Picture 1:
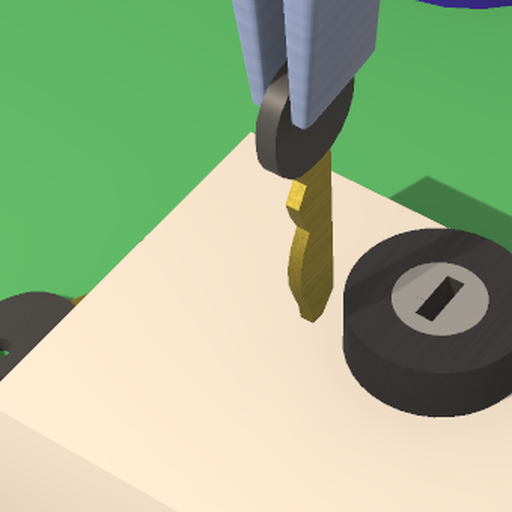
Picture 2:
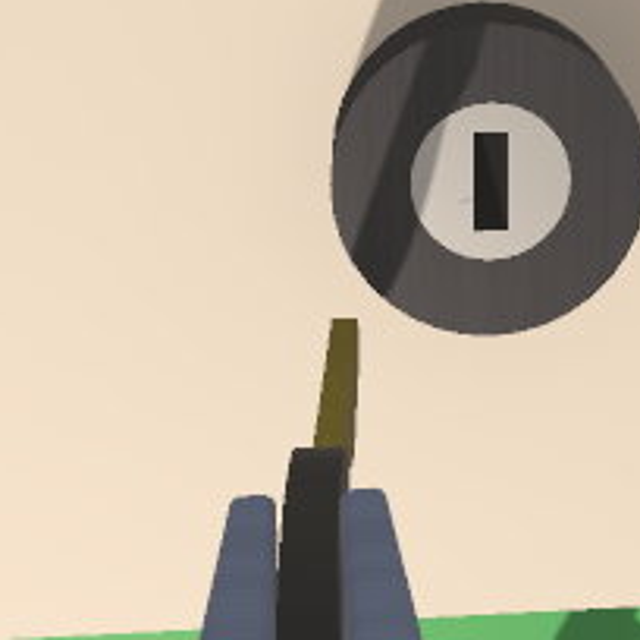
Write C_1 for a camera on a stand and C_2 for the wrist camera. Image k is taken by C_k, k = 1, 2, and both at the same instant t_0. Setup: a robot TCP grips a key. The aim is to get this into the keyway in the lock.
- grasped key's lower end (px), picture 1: (311, 315)
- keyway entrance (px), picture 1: (440, 298)
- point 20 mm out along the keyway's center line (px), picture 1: (444, 202)
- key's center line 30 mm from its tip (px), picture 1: (307, 161)
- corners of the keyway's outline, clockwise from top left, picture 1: (447, 275), (465, 284), (432, 322), (414, 313)
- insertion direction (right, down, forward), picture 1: [0.00, 0.73, 0.69]
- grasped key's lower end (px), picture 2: (346, 350)
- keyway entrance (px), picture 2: (491, 181)
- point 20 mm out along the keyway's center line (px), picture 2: (513, 263)
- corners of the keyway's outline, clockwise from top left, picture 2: (473, 132), (508, 131), (507, 229), (474, 230)
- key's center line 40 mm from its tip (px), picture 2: (315, 617)
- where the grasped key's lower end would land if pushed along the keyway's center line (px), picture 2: (346, 342)
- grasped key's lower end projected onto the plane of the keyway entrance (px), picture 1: (311, 322)
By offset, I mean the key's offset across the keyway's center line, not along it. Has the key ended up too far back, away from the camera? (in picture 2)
Yes
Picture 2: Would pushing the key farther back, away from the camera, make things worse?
Yes
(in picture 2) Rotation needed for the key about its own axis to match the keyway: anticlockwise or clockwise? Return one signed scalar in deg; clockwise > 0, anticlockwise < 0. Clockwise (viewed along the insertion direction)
-0.3
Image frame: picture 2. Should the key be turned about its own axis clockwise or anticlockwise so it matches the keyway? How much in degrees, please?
anticlockwise, 0.3°
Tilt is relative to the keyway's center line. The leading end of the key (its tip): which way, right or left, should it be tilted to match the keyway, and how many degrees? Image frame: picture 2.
Left, 1.8°
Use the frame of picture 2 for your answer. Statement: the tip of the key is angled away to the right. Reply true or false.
true
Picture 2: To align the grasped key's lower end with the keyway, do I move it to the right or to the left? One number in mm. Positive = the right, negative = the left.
13.8
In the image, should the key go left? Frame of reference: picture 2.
No
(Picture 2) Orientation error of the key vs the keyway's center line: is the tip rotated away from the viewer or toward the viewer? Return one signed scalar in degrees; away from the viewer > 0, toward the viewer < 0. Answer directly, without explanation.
1.0
